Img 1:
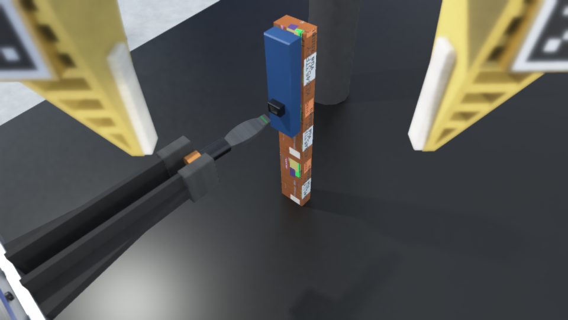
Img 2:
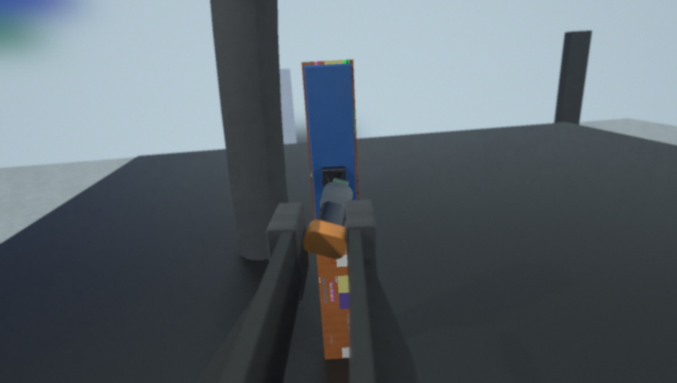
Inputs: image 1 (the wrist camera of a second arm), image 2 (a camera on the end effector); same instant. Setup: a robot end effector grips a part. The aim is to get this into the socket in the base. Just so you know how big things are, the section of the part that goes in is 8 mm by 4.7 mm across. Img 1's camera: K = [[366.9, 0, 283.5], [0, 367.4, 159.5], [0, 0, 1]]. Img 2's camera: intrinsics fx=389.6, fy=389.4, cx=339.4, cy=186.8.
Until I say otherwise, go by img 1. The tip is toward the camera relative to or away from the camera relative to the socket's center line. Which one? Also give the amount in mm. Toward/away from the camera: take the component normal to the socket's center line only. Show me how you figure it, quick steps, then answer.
Img 1: tip at (267,119), socket at (273,110)
Img 2: tip at (340,183), socket at (334,177)
Let g be the gap along the axis, d the offset away from img 1's camera, and s the offset downward in img 1
s ≈ 2.6 mm
In img 1 it looks 8.1 mm out along the axis: 0.83 g + 0.55 d = 8.1
In img 2 it looks 3.2 mm across the axis (right is positive): -0.62 d + 0.78 s = 3.2
Solving: g = 11.0 mm, d = -1.9 mm
So: 1.9 mm toward
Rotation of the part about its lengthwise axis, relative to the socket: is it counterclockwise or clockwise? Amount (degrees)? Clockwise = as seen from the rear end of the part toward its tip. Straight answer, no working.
17° clockwise
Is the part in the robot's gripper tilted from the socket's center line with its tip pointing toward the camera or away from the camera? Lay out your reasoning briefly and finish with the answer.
If it were straight, the part would be seen about 58° from end-on
It's seen about 62° from end-on
Its rear end leans 62 - 58 = 4° away from the camera, so its tip points toward the camera
So: Toward
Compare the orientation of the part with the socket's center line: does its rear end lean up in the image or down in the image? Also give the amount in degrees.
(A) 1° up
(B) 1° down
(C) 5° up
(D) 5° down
C
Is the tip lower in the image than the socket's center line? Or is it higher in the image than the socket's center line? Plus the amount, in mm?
2.6 mm lower
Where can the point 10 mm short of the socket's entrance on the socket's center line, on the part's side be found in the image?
(265,116)
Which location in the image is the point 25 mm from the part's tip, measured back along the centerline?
(242,134)
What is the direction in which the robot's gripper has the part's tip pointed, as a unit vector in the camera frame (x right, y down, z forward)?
[0.73, -0.51, 0.46]
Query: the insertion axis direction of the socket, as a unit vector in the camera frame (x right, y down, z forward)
[0.65, -0.57, 0.50]
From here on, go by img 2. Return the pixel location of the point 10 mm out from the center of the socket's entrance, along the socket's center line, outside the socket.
(334,183)
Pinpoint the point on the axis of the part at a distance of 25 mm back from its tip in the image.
(336,199)
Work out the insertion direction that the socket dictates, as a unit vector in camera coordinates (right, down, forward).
[-0.02, -0.31, 0.95]
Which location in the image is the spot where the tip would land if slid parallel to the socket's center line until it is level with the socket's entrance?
(339,177)
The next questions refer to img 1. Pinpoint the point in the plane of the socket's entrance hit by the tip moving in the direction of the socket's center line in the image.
(276,111)
